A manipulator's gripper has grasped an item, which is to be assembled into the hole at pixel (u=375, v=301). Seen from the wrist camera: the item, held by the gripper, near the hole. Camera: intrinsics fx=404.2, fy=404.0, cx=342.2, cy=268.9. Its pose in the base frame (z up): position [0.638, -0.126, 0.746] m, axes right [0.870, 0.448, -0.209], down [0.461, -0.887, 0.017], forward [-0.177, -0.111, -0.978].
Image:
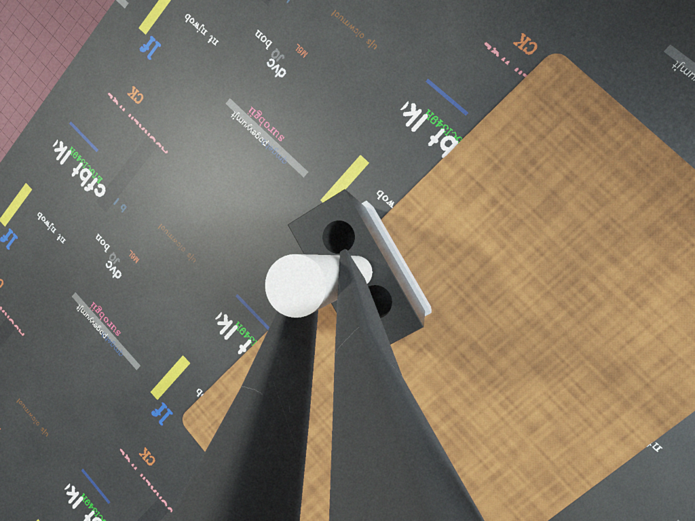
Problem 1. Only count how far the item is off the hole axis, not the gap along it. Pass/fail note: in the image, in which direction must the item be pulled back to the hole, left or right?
Right

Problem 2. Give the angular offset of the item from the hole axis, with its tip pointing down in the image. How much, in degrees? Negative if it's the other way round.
-1

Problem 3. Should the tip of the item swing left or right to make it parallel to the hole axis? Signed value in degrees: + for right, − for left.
1

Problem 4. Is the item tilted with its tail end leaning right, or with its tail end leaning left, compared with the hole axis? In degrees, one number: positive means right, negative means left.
1

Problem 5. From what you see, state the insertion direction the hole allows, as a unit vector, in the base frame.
[0.00, 0.00, -1.00]

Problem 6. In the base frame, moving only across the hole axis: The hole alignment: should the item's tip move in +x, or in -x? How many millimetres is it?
+x, 16.0 mm

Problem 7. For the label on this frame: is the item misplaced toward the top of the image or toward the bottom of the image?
Top

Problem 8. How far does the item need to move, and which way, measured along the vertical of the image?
16.6 mm toward the bottom

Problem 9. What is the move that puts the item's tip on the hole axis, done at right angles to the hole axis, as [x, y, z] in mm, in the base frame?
[16.0, -10.4, 0.0]

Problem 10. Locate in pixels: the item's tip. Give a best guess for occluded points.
(356, 271)

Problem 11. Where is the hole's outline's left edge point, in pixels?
(358, 301)

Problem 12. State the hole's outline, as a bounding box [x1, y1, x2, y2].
[358, 285, 392, 318]

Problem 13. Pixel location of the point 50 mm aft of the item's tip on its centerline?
(338, 276)

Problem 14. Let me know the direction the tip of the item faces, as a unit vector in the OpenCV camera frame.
[0.19, -0.03, 0.98]

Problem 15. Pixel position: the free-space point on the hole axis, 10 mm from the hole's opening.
(372, 303)

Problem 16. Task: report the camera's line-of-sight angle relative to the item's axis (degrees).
9 degrees

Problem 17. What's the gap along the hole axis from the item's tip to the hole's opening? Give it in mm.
Can't tell exactly from nearly end-on: about 0 to 9 mm. A side view would settle it.

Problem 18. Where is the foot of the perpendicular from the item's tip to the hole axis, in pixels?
(373, 302)

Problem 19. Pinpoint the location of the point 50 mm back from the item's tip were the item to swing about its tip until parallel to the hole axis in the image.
(335, 274)
